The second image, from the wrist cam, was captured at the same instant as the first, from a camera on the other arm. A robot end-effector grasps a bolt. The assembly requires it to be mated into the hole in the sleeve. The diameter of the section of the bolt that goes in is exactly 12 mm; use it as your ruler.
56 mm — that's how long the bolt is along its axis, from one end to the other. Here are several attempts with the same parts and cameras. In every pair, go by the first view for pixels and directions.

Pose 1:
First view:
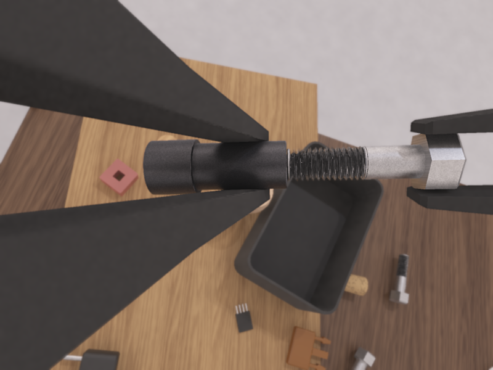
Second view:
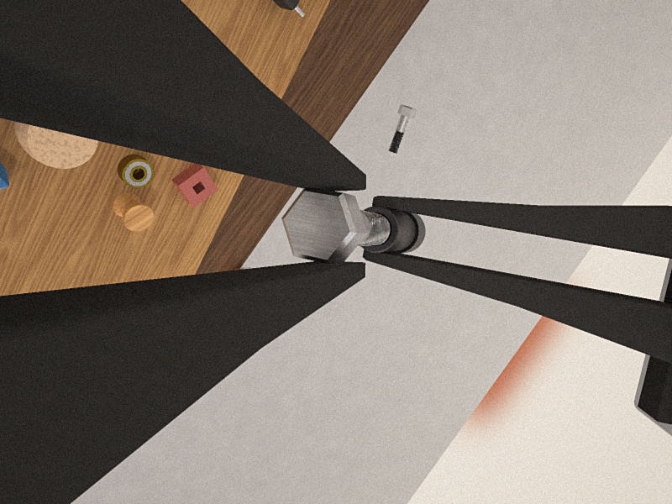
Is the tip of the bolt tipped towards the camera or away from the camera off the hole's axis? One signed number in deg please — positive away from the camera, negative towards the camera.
0
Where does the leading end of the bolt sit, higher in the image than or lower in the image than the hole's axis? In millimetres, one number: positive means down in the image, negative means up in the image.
0.0
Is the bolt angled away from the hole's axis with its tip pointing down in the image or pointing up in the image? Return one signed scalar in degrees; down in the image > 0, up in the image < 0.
0
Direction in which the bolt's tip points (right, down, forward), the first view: [-0.99, 0.02, 0.11]

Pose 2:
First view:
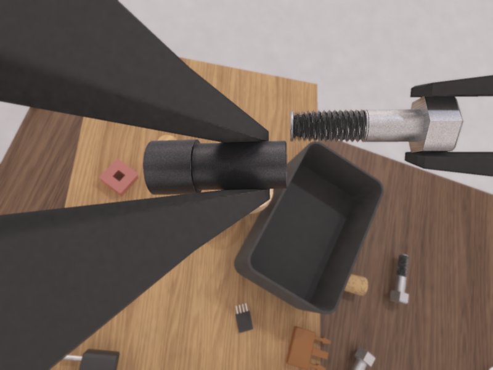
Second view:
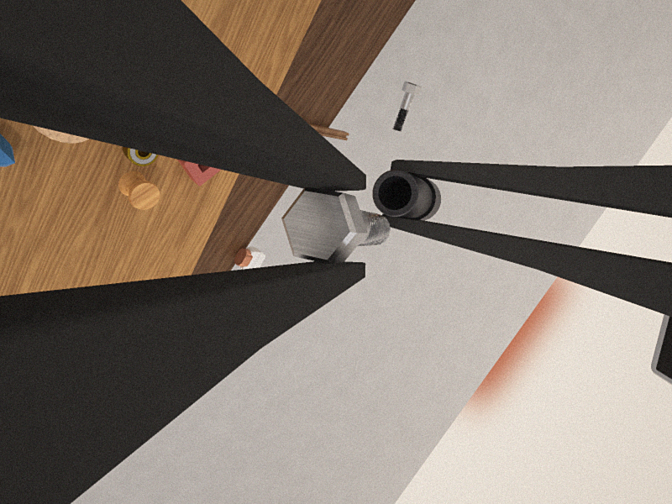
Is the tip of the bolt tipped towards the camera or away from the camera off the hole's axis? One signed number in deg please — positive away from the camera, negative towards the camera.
0
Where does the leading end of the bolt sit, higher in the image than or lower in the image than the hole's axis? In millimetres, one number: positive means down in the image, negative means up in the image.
-13.9
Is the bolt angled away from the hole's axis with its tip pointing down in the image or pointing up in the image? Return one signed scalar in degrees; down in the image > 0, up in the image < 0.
-2
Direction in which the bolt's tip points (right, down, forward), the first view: [-0.99, -0.01, 0.10]

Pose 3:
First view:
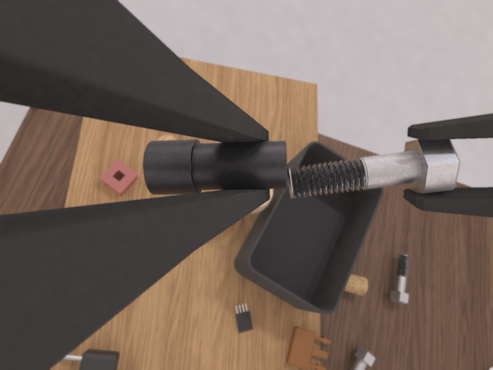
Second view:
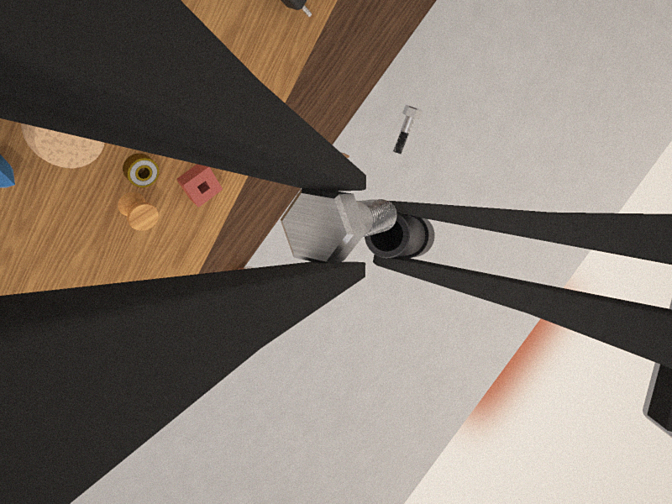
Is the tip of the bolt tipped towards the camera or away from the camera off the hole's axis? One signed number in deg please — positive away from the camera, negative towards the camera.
-2
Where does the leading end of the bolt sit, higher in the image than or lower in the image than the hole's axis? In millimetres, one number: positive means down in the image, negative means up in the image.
6.8
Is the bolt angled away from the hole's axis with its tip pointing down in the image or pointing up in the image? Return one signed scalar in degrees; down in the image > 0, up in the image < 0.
6
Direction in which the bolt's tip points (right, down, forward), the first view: [-0.99, 0.13, 0.07]
